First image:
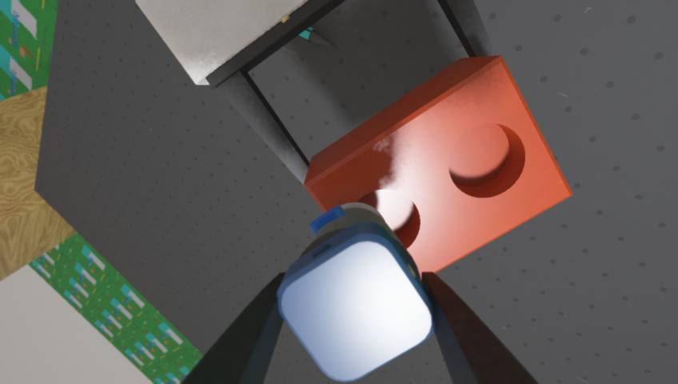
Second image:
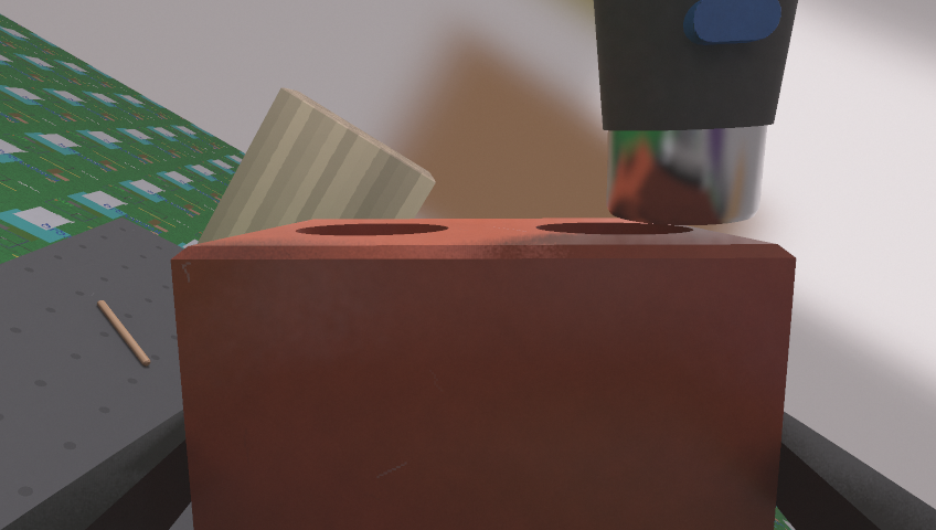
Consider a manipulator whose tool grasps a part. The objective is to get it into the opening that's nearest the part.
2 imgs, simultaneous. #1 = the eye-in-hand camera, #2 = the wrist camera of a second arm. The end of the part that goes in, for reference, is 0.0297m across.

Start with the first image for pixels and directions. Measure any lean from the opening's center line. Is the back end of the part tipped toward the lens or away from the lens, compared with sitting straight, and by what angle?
Toward the lens, 8°

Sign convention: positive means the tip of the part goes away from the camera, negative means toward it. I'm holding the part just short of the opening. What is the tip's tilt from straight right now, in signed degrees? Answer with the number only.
8

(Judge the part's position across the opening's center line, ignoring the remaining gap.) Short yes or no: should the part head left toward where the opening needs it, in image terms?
No
